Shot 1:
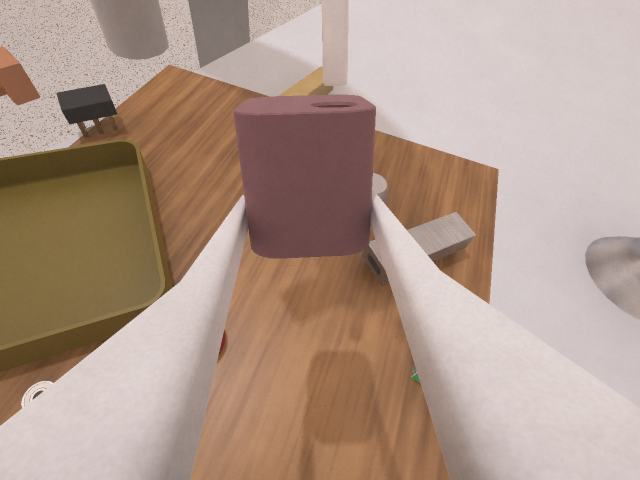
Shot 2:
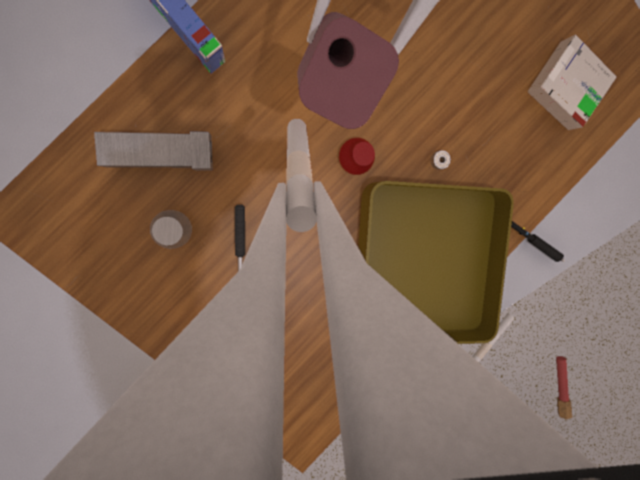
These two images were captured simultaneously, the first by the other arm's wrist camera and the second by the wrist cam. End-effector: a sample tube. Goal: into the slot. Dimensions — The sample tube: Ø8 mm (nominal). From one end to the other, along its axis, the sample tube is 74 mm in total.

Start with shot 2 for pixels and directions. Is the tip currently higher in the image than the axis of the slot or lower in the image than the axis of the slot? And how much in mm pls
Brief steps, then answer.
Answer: Tip at (296, 127), slot at (341, 53)
Gap along the axis ≈ 2.0 mm
Pushed straight in, it lands at (296, 125)
Its miss has a component of 71.8 px toward the bottom of the picture
Scale that way ≈ 2.55 px/mm
Offset = 71.8 / 2.55 = 28.2 mm
Answer: 28.2 mm lower
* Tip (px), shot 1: (335, 85)
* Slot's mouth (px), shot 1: (333, 104)
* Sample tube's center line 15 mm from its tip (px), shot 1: (335, 31)
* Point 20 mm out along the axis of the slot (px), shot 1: (333, 6)
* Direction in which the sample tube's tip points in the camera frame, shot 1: [0.02, 0.88, 0.47]
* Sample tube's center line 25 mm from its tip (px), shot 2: (297, 148)
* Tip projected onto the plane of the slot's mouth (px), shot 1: (335, 91)
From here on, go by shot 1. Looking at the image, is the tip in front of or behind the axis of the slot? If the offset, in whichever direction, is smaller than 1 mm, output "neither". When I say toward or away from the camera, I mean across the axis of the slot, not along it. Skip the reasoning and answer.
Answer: Behind
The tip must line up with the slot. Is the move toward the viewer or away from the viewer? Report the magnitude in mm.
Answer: 33.8 mm toward
